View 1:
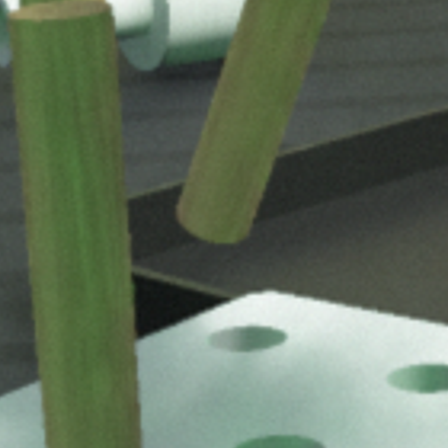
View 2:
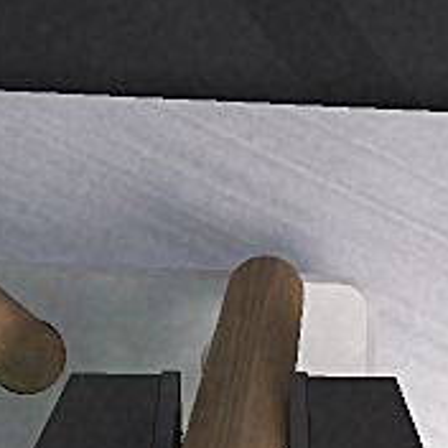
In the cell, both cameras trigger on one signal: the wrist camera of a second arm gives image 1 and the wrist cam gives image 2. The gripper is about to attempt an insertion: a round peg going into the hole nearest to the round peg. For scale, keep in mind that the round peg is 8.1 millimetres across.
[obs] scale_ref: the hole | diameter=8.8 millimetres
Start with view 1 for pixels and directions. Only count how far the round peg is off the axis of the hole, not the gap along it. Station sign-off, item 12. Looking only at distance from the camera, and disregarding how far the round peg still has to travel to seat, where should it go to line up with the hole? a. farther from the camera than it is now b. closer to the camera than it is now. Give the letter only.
b

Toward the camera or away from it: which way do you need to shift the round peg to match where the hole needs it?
Toward

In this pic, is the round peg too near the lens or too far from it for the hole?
Too far

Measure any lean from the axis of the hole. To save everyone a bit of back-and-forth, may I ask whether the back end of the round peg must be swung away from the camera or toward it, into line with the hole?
Away

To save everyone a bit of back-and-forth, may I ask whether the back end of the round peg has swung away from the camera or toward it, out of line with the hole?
Toward

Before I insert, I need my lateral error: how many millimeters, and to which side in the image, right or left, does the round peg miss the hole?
3 mm, left

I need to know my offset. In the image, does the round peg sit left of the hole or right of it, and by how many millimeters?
Left of it, 3 mm

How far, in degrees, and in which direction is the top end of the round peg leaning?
18° to the right
